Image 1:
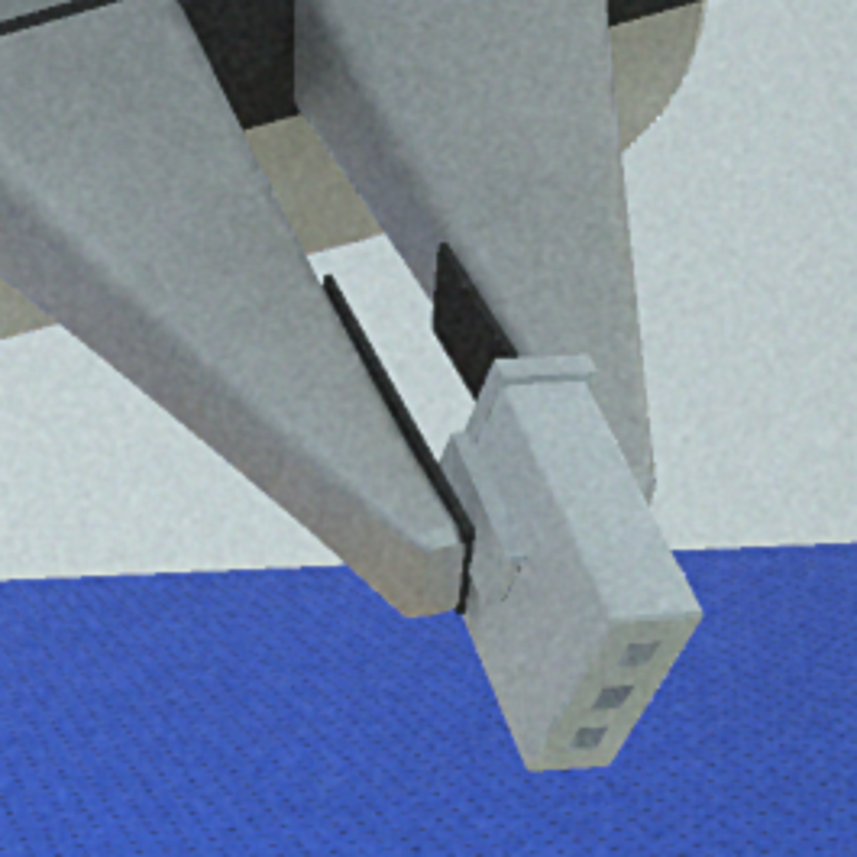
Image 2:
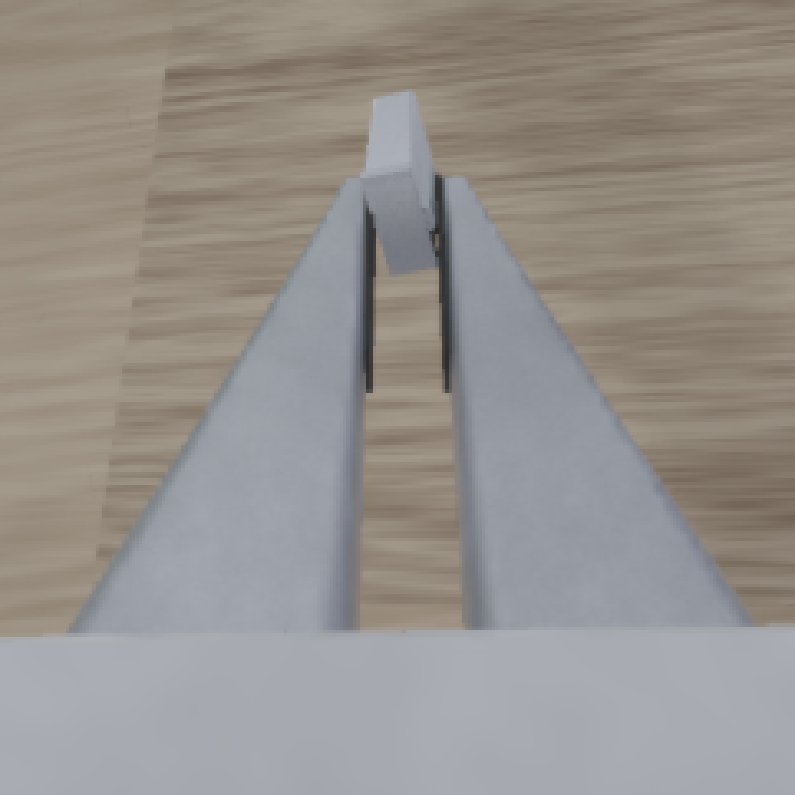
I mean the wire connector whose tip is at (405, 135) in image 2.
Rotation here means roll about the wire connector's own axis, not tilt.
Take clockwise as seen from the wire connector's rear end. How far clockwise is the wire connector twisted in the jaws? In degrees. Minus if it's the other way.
-14
